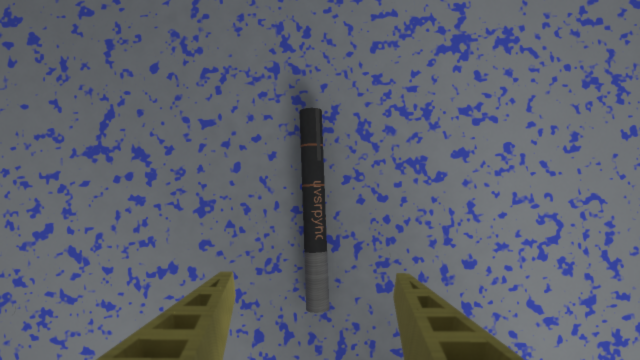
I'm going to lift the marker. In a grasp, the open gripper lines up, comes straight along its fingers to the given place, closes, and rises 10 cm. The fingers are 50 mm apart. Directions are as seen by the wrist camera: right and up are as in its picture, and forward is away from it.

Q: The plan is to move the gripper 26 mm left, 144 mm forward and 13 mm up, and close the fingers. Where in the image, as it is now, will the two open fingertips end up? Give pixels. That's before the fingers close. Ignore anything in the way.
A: (245, 207) and (316, 208)

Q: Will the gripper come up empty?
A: Yes
